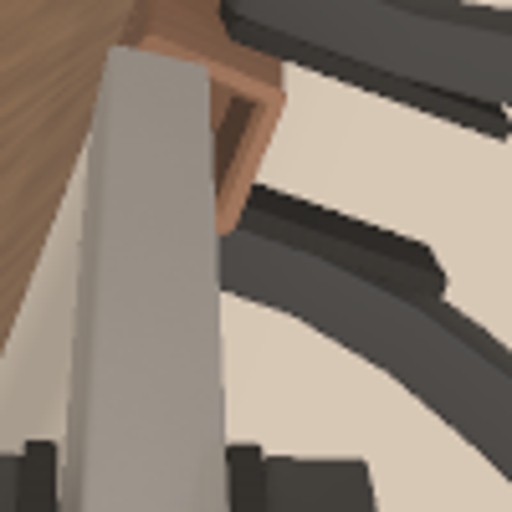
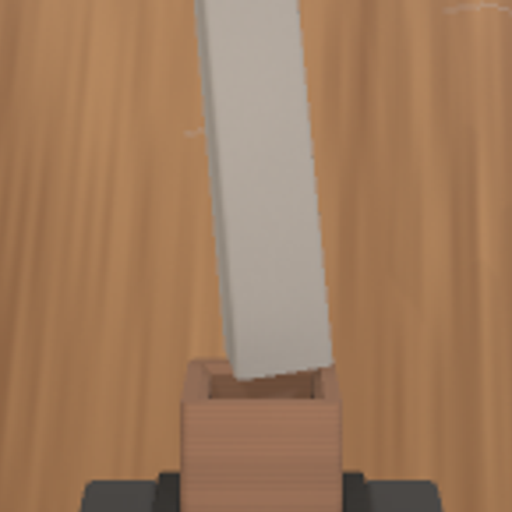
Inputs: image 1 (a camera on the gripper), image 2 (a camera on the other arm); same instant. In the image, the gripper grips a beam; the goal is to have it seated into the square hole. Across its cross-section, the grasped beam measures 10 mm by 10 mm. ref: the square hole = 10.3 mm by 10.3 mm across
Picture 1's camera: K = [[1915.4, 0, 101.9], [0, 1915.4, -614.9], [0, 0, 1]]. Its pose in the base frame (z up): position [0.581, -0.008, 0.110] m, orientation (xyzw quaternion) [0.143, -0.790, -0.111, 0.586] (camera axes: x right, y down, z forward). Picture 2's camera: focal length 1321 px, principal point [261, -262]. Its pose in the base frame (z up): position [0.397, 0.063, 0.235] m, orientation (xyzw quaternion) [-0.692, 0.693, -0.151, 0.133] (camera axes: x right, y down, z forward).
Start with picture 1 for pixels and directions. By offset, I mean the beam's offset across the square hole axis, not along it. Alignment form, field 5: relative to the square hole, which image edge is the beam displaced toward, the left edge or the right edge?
Left edge
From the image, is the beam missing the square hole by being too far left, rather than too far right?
Yes
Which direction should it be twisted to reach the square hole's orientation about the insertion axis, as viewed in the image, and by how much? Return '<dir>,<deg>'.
clockwise,9
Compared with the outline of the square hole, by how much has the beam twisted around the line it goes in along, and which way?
Anticlockwise, 9°.
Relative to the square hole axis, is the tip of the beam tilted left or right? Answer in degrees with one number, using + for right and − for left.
-3
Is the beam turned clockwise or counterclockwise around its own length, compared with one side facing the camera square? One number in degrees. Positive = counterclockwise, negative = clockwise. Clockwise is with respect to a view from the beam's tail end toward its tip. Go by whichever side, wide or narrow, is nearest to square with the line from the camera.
-12
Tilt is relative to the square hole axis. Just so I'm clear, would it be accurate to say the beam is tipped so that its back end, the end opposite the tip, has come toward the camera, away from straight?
No
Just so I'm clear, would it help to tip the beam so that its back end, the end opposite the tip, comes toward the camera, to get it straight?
Yes
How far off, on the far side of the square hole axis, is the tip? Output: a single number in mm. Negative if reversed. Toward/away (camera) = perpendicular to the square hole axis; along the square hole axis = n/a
-3.0
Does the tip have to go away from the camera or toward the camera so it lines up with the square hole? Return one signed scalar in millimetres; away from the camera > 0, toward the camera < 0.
3.0
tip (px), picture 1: [148, 102]
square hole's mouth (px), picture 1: [187, 134]
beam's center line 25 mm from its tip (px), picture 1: [146, 240]
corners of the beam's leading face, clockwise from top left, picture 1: [110, 43], [209, 66], [186, 161], [87, 137]
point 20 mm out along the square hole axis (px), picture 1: [181, 218]
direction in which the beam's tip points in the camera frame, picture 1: [0.03, -0.10, 0.99]
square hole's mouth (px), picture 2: [261, 379]
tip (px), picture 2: [277, 356]
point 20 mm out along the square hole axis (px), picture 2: [261, 172]
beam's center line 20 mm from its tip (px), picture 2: [259, 159]
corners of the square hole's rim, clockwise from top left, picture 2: [211, 365], [310, 365], [314, 395], [207, 395]
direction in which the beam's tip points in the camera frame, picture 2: [0.09, 0.99, -0.10]
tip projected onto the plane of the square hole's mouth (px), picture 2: [277, 366]
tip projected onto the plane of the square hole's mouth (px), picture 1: [149, 98]
